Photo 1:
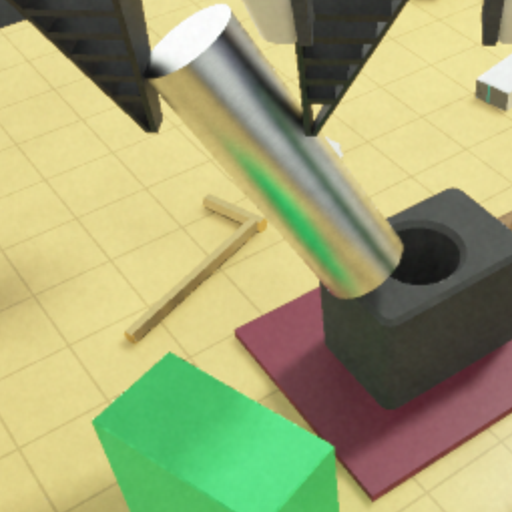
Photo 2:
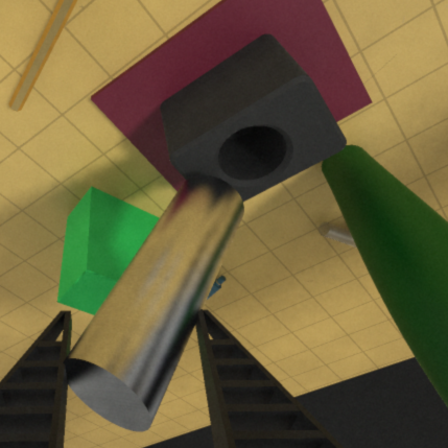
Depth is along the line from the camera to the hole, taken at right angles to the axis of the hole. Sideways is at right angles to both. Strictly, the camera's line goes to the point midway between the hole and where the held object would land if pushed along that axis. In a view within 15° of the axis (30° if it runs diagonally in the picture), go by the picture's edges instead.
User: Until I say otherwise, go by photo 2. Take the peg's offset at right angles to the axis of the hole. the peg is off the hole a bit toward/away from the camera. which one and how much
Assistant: away, 7.9 mm

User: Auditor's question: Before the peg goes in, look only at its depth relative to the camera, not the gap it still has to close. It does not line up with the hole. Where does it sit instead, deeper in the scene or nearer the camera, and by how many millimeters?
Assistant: Deeper in the scene, 7.9 mm

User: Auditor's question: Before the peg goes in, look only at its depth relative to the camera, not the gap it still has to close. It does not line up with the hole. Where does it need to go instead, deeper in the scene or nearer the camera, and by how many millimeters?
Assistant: Nearer the camera, 7.9 mm

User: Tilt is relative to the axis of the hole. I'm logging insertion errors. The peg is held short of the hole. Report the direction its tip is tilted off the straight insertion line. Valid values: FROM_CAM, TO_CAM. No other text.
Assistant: FROM_CAM

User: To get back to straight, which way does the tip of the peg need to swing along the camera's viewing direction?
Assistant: Toward the camera

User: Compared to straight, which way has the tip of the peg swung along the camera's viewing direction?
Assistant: Away from the camera

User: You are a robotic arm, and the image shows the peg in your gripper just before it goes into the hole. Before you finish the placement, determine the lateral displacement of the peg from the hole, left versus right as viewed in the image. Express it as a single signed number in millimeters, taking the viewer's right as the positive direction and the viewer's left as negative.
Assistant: -22.0 mm

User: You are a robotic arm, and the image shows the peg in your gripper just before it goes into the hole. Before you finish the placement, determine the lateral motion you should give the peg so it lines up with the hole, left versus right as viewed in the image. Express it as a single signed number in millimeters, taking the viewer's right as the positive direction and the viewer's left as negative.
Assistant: +22.0 mm

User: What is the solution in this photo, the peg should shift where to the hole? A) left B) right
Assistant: B

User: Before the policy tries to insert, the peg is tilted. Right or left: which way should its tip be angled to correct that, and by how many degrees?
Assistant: Left, 27 degrees

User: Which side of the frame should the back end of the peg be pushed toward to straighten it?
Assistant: Right

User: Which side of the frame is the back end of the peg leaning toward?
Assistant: Left
